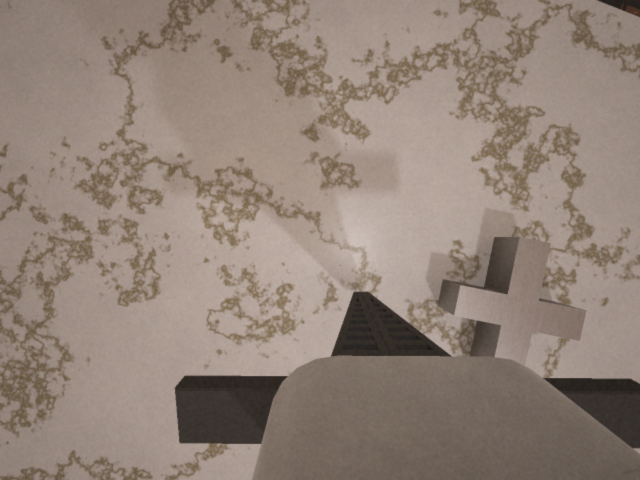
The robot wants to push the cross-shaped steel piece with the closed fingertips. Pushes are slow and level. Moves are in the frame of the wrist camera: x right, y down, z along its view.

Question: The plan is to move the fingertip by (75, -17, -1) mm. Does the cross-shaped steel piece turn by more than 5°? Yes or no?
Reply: Yes
